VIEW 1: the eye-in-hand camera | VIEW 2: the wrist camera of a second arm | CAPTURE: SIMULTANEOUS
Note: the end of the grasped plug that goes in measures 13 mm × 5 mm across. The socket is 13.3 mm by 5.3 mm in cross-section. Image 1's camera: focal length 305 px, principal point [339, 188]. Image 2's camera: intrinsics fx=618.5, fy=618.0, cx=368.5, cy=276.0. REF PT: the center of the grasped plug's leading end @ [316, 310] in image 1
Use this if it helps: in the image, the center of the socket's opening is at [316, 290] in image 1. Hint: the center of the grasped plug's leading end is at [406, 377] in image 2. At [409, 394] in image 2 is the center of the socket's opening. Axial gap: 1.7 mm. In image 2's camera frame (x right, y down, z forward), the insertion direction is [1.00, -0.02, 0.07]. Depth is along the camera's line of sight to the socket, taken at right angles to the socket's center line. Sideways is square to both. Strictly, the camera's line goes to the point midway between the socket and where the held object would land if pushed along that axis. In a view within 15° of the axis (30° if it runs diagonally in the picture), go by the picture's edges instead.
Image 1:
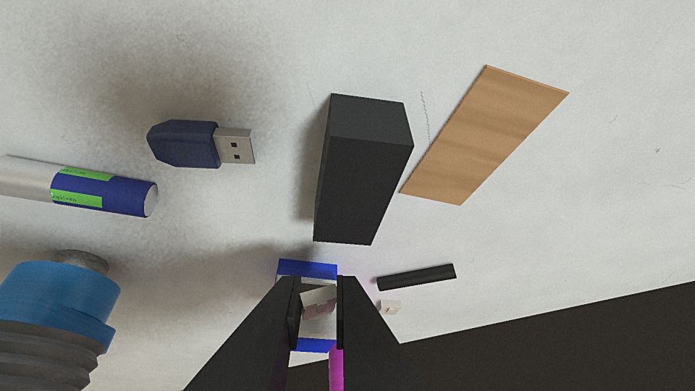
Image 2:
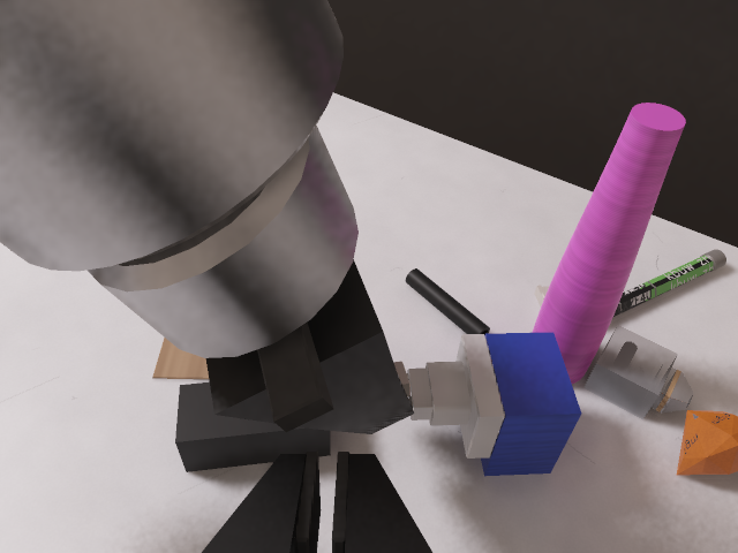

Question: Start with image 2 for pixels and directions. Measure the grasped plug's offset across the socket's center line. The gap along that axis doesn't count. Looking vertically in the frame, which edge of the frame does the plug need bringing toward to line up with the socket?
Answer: The bottom edge
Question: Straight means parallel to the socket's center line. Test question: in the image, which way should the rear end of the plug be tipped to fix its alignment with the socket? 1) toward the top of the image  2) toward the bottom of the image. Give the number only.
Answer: 1
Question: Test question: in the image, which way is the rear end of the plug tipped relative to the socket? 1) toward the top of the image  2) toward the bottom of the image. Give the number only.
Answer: 2
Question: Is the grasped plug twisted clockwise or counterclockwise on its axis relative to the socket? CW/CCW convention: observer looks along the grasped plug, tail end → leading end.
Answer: counterclockwise
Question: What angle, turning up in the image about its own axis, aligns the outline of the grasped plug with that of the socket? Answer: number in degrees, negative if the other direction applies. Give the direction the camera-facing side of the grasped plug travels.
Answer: -19.5
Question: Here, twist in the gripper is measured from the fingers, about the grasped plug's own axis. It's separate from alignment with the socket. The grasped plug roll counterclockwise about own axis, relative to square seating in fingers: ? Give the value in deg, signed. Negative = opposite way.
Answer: +20.2
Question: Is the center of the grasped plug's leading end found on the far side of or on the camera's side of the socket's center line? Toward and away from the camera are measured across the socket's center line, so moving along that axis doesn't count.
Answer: camera's side
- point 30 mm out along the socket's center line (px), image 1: [331, 257]
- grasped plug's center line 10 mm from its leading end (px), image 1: [318, 299]
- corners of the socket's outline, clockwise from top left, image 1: [301, 282], [331, 285], [331, 297], [300, 294]
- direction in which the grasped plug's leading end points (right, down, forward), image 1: [-0.14, 0.69, 0.71]
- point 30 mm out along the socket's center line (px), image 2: [322, 396]
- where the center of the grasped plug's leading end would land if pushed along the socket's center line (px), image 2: [411, 377]
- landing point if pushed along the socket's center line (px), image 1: [315, 311]
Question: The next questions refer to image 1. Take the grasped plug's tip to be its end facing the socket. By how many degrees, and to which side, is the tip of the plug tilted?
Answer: 6.0° to the right
